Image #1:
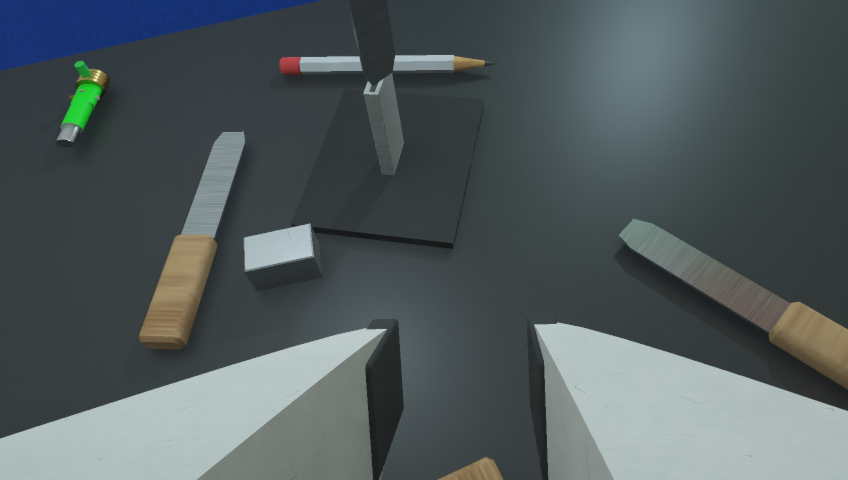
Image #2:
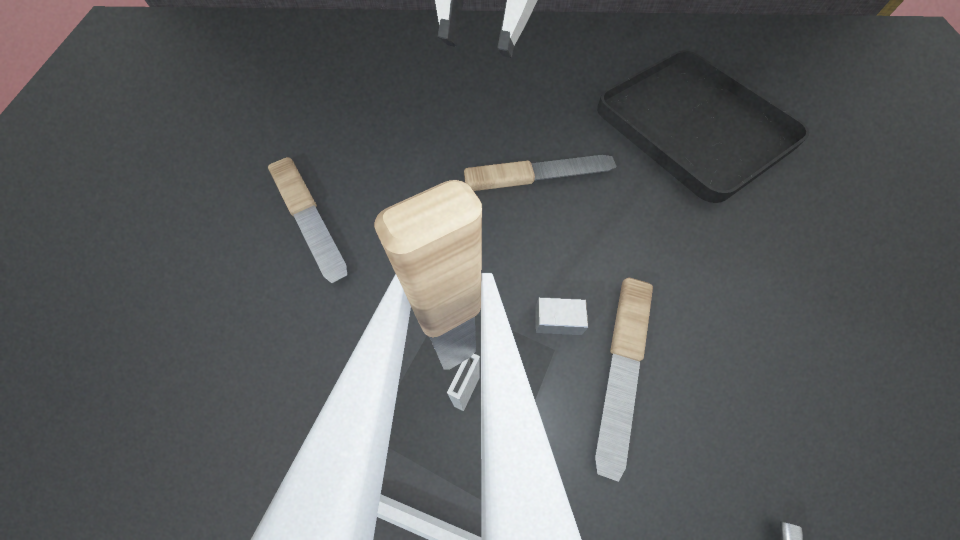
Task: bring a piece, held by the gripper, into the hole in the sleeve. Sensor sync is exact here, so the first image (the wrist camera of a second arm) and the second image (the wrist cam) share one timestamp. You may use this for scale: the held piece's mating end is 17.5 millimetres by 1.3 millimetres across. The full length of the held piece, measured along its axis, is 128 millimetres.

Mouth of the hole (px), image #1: (376, 76)
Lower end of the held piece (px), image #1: (382, 78)
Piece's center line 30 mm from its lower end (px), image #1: (370, 19)
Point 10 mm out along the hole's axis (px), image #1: (373, 58)
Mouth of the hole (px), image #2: (463, 374)
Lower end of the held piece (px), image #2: (460, 362)
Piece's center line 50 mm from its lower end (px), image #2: (453, 333)
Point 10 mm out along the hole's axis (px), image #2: (462, 370)
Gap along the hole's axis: 0.002 m
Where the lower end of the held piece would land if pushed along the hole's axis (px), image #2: (460, 363)
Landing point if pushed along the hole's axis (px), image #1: (383, 83)
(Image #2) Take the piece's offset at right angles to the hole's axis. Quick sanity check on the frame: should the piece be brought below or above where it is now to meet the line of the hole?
Below
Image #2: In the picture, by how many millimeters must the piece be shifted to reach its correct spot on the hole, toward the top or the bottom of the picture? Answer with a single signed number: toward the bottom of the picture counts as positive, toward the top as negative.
+5 mm
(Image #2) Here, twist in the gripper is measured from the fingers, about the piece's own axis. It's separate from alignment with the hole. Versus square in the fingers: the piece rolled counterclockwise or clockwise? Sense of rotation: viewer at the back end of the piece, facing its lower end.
Counterclockwise
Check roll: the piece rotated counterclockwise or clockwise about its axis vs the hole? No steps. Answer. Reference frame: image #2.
Clockwise
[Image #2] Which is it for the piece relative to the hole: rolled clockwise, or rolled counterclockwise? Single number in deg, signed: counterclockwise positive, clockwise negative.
-34
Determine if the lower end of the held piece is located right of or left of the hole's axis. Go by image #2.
Left
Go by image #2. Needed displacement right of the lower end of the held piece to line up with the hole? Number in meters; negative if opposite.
+0.002
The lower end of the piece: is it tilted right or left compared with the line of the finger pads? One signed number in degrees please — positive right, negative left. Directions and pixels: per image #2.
0
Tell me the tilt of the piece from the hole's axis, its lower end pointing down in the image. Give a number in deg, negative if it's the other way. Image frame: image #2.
0
